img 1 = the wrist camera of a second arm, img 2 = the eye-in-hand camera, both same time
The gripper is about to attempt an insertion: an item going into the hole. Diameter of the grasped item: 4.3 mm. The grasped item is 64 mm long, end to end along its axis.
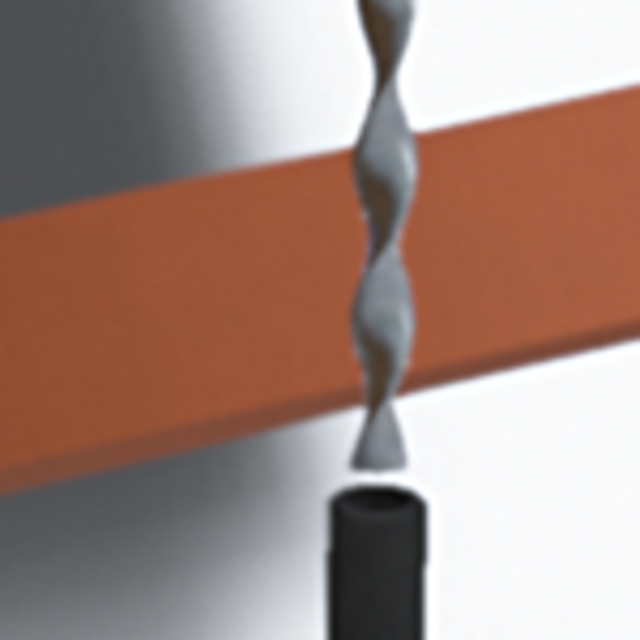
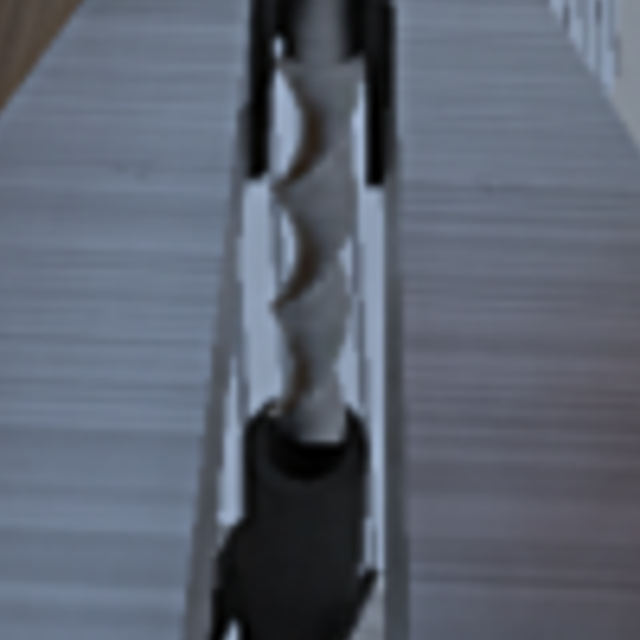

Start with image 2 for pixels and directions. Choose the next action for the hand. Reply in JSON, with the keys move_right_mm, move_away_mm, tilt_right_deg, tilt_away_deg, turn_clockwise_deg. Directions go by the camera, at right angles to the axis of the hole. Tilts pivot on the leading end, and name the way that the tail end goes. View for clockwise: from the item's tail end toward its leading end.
{"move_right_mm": 0.1, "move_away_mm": 0.1, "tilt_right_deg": 0, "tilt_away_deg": 0, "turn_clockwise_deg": 0}
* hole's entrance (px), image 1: (378, 499)
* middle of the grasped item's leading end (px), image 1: (378, 469)
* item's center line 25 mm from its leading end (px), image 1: (384, 103)
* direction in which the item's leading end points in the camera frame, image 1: [-0.01, 0.92, 0.40]
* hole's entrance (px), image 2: (305, 444)
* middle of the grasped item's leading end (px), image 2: (305, 425)
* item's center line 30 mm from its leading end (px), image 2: (318, 101)
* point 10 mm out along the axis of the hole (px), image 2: (309, 346)
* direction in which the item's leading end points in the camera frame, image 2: [-0.02, 0.68, 0.73]
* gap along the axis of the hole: 0.0022 m
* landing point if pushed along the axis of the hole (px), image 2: (304, 446)
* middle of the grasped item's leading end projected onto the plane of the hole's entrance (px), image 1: (378, 499)

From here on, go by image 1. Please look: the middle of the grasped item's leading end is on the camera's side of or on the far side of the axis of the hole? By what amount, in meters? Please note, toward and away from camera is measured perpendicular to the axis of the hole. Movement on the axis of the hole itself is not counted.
camera's side, 0.0001 m
